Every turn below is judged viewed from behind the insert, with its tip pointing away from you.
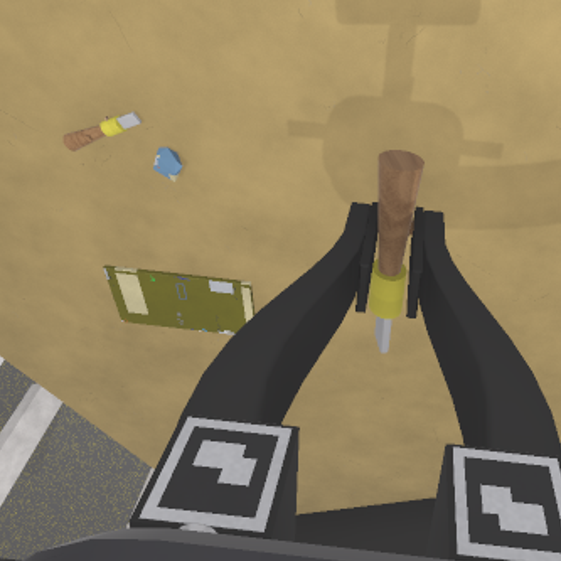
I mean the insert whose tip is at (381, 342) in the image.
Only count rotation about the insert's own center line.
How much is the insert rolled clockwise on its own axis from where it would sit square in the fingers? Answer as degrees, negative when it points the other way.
-17
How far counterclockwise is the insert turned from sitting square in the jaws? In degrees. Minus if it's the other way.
17
